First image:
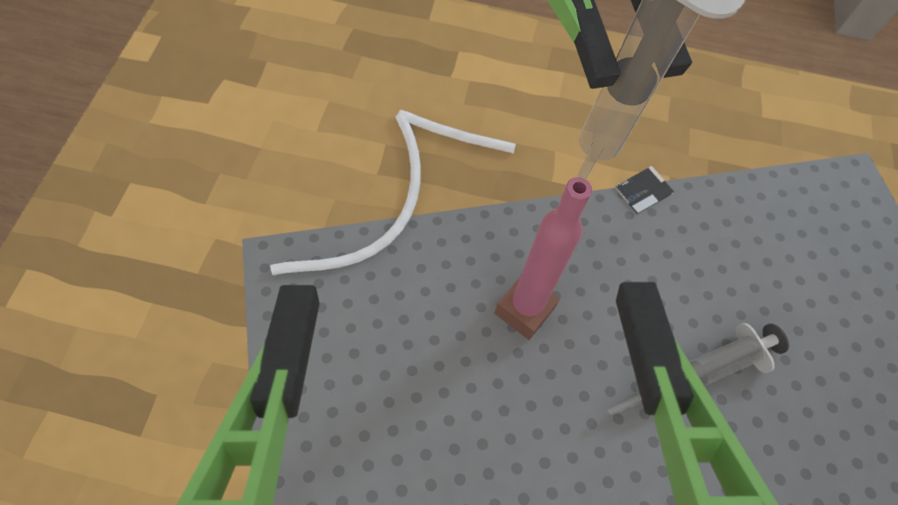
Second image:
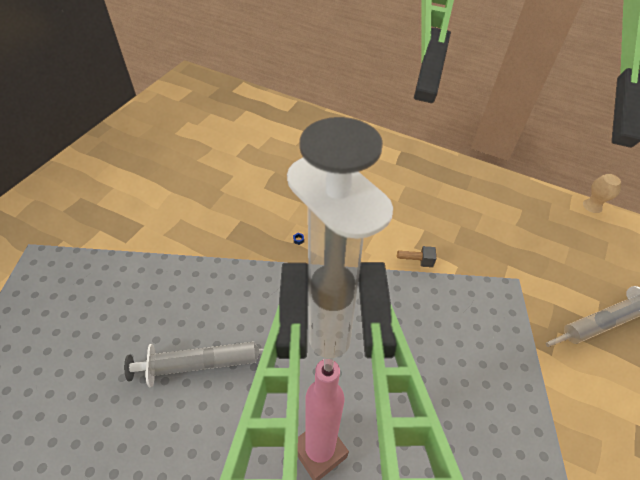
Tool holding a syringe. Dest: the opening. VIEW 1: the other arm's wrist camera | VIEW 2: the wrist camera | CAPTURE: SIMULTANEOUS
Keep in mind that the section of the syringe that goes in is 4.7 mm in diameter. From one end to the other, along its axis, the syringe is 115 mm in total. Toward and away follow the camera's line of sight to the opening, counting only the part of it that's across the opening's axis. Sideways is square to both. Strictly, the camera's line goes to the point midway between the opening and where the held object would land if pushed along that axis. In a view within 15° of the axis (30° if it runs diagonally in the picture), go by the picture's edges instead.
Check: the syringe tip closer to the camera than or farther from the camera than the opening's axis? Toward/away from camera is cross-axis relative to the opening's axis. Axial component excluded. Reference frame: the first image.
farther
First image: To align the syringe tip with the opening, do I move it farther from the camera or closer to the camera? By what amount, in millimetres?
closer, 1.0 mm
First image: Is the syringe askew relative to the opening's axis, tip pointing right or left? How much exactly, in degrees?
left, 2 degrees
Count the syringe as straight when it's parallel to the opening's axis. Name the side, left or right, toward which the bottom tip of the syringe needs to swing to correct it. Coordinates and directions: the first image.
right
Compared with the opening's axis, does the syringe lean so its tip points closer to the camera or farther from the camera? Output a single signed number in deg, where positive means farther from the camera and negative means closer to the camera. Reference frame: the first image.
1
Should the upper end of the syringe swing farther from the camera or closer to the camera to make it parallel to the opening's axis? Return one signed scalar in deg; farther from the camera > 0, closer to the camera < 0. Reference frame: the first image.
1
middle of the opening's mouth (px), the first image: (579, 187)
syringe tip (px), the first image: (582, 176)
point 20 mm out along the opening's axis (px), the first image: (592, 159)
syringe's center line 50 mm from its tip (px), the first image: (623, 96)
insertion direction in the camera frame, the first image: [-0.05, 0.44, 0.90]
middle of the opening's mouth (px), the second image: (327, 370)
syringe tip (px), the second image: (328, 367)
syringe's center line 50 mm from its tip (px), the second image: (332, 300)
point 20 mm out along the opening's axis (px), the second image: (329, 350)
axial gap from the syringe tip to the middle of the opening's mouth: 6.5 mm
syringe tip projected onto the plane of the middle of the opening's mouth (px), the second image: (327, 373)
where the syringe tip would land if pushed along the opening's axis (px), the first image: (578, 184)
